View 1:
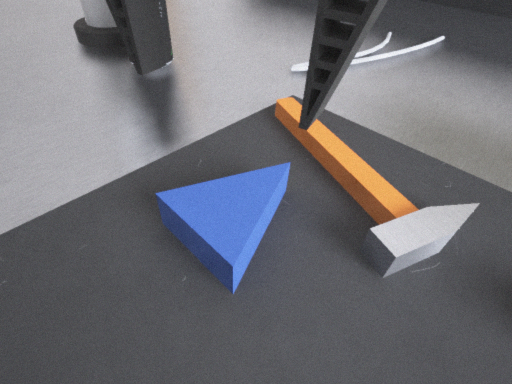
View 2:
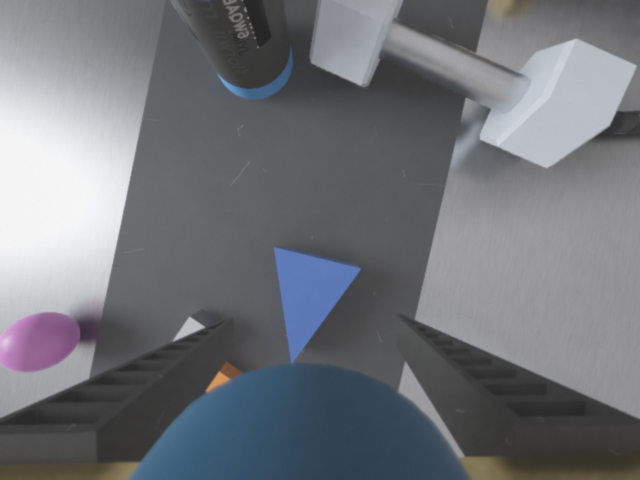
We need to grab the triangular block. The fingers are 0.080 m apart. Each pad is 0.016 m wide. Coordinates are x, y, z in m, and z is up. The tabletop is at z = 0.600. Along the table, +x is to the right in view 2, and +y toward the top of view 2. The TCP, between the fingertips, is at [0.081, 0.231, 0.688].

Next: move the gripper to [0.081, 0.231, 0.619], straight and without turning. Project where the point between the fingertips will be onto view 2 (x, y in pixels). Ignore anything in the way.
[317, 297]

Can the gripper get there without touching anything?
Yes.

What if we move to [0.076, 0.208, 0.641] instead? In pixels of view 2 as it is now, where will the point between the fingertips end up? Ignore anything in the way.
[308, 339]

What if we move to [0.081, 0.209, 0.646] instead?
[316, 341]

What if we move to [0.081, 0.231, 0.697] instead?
[314, 339]

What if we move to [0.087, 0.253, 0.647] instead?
[325, 275]
